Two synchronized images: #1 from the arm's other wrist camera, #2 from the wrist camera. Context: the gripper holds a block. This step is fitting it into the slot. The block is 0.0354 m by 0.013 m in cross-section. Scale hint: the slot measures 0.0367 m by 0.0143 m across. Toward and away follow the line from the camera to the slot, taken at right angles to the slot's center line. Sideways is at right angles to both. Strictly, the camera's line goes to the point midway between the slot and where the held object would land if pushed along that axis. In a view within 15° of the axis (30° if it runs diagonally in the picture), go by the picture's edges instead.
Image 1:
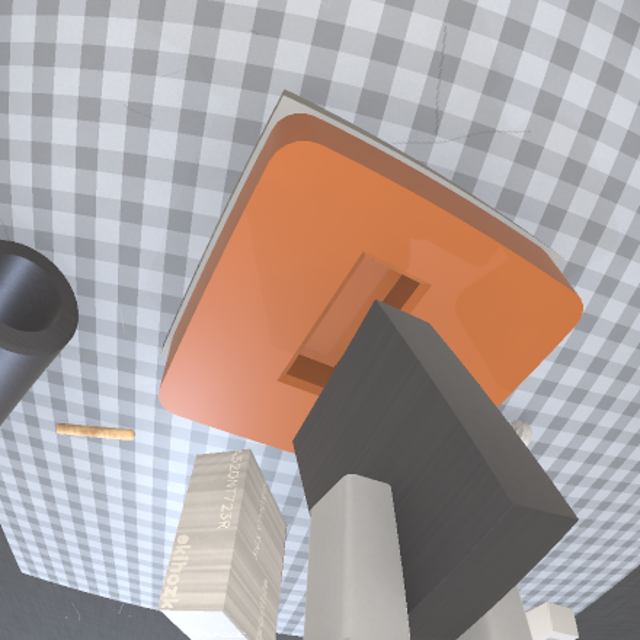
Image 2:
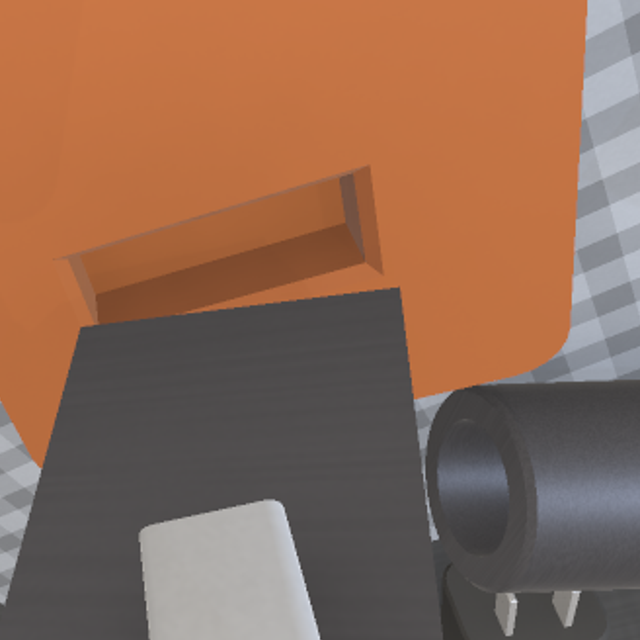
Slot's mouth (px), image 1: x=350, y=335
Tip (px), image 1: x=358, y=384
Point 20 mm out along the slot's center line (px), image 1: x=359, y=398
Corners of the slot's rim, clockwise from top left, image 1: x=366, y=260, x=421, y=287, x=336, y=397, x=285, y=378
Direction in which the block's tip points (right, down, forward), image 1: [-0.12, -0.50, 0.86]
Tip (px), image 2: x=240, y=349
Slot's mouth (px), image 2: x=218, y=268
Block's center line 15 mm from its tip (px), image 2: x=232, y=446
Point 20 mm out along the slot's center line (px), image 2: x=248, y=373
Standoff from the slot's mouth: 16.0 mm
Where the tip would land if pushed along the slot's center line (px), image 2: x=217, y=267
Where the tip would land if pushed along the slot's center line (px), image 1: x=351, y=335

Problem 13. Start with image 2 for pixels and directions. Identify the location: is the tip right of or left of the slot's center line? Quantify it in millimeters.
Left, 0.2 mm

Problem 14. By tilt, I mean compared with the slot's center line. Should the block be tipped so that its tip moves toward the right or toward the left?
Its tip should move toward the left.

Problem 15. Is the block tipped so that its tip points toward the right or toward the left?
Its tip points toward the right.

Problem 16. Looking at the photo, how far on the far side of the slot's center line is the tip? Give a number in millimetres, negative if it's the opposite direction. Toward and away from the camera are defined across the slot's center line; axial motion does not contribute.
-0.1
